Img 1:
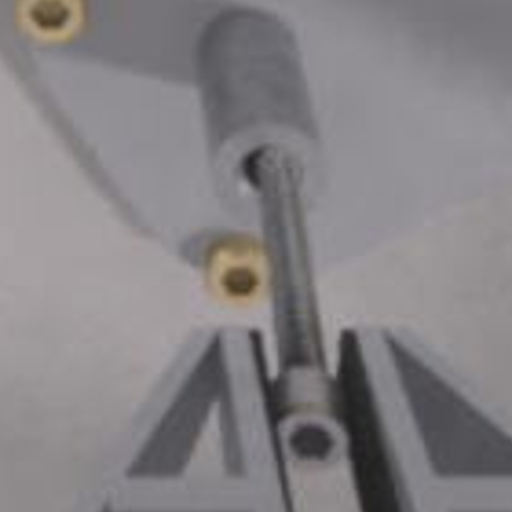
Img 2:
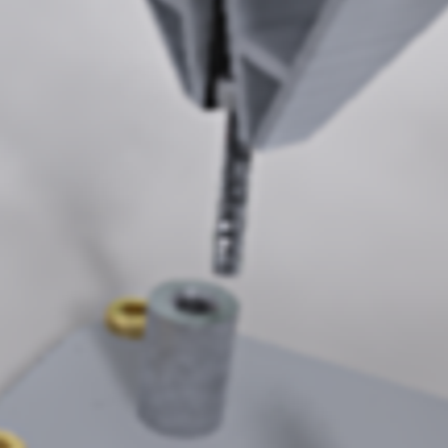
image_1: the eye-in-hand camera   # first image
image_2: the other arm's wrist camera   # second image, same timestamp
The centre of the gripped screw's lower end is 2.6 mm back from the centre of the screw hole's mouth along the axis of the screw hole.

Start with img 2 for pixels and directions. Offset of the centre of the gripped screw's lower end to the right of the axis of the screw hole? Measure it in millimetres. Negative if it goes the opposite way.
+3
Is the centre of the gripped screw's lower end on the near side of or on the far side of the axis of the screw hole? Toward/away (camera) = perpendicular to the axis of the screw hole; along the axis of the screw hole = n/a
far side
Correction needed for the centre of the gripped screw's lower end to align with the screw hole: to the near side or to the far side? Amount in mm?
near side, 2 mm
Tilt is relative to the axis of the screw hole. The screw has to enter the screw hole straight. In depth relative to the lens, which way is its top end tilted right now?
Away from the lens
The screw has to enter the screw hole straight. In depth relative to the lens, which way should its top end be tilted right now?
Toward the lens
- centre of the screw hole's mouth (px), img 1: [269, 175]
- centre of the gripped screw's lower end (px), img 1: [277, 164]
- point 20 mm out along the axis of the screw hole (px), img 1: [320, 449]
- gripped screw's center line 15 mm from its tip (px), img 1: [301, 362]
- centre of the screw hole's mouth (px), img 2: [194, 301]
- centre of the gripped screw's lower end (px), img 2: [226, 272]
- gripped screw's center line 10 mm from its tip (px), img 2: [235, 176]
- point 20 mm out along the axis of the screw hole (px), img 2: [218, 111]
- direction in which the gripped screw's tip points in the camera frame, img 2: [0.00, 0.87, 0.50]
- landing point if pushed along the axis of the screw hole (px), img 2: [222, 295]
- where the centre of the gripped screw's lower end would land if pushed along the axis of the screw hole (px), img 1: [272, 136]
